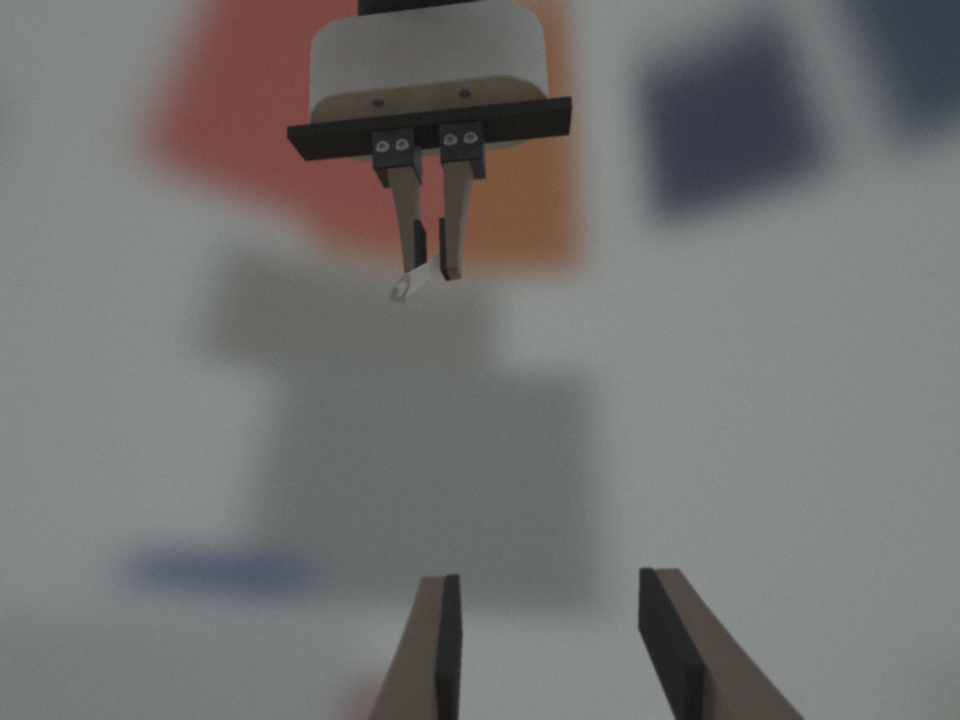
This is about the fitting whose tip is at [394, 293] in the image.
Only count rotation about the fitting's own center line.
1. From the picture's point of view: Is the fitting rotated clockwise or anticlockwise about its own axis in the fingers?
clockwise
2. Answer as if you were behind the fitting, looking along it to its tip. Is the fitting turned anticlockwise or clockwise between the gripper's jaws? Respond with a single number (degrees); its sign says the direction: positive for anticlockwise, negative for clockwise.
31
